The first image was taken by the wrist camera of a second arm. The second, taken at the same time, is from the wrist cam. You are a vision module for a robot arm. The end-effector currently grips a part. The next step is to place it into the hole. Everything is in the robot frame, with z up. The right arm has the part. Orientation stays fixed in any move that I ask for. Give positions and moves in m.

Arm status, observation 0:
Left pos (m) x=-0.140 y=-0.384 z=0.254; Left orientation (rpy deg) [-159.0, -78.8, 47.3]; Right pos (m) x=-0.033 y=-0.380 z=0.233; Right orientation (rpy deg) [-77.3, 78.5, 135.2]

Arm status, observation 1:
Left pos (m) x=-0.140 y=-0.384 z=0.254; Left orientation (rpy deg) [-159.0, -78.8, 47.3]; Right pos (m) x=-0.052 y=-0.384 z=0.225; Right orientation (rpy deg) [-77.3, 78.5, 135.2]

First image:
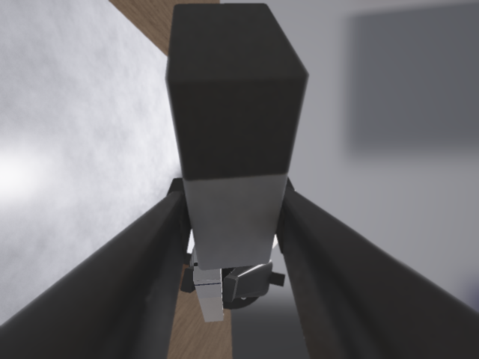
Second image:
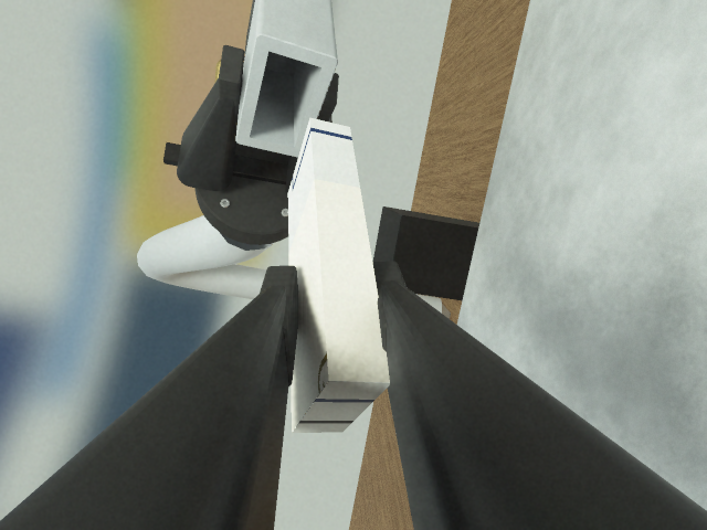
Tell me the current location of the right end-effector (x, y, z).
x=-0.052 y=-0.384 z=0.225
